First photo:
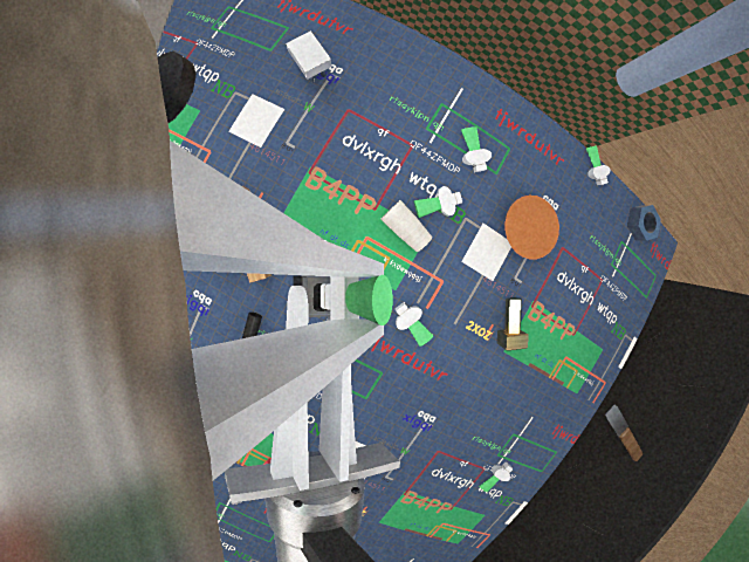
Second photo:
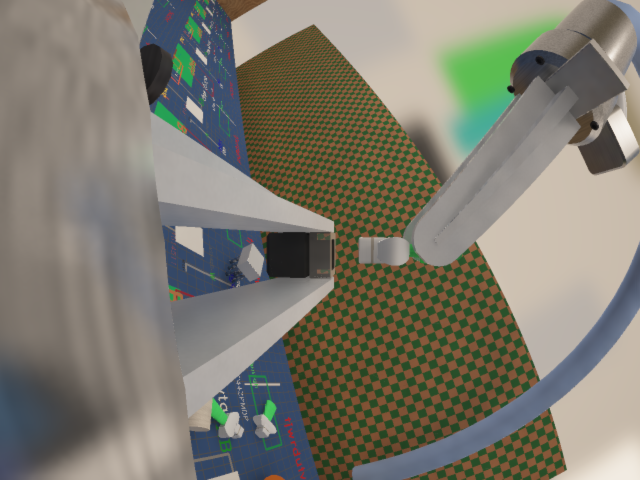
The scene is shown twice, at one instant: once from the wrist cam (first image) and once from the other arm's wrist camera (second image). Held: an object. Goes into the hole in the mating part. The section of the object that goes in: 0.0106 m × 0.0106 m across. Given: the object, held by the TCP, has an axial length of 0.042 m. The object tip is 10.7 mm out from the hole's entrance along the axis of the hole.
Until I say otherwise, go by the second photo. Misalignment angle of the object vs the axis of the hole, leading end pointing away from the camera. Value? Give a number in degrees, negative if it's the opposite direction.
-3
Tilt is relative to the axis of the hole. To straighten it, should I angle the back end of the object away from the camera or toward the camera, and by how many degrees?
Toward the camera, 3 degrees
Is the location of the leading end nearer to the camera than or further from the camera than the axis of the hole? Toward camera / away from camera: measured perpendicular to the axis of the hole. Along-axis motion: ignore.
Further
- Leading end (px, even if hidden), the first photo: (331, 296)
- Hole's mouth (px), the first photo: (326, 297)
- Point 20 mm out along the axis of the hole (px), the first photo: (344, 301)
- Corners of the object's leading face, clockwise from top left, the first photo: (320, 284), (342, 284), (342, 307), (320, 308)
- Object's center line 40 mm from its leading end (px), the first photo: (378, 299)
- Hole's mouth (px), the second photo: (333, 254)
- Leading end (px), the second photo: (358, 250)
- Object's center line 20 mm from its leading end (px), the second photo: (406, 250)
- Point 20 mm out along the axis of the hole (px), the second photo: (381, 254)
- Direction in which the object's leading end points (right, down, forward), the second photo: [-0.99, -0.01, 0.11]
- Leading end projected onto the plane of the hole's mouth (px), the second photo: (333, 249)
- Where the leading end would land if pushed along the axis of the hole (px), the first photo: (322, 294)
